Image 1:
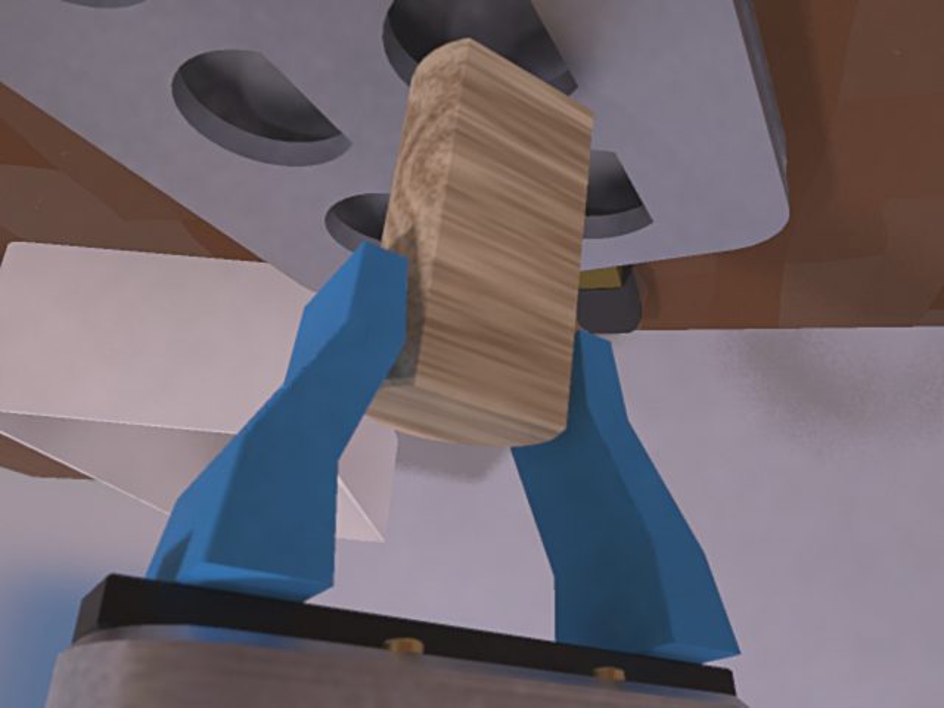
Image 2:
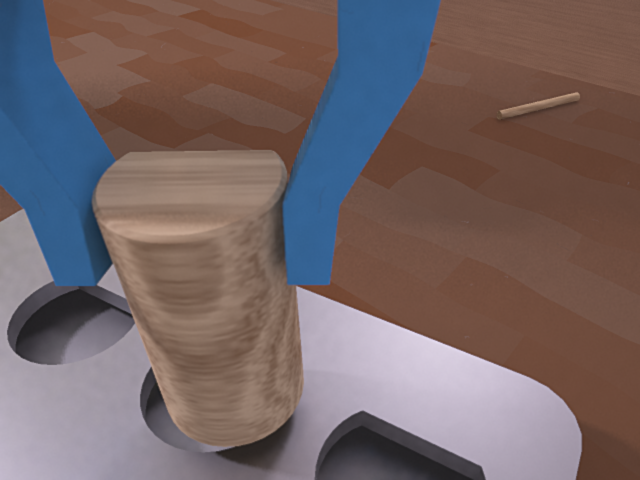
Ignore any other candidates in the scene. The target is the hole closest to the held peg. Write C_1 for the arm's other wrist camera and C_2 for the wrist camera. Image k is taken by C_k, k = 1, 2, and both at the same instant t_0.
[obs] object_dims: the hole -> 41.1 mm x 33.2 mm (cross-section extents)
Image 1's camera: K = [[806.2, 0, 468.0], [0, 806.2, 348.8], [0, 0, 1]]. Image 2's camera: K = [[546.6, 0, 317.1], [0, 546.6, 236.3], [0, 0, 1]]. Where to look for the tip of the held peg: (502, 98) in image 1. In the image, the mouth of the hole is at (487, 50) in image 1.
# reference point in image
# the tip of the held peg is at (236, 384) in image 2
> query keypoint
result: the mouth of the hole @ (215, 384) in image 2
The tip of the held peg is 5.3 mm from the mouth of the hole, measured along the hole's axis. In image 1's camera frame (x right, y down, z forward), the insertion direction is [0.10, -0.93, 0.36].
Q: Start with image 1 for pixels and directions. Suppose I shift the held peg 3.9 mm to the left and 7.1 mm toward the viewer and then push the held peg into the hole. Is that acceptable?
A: No. Turn the held peg 28 deg clockwise, as seen from its rear end. Then make that move, and slide it straight in.
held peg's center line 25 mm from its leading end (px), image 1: (487, 207)
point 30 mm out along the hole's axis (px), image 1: (473, 182)
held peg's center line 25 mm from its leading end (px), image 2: (222, 322)
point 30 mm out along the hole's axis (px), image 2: (199, 309)
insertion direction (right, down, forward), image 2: [0.01, 0.78, 0.62]
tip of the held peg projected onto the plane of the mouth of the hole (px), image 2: (238, 396)
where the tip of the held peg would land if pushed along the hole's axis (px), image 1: (504, 77)
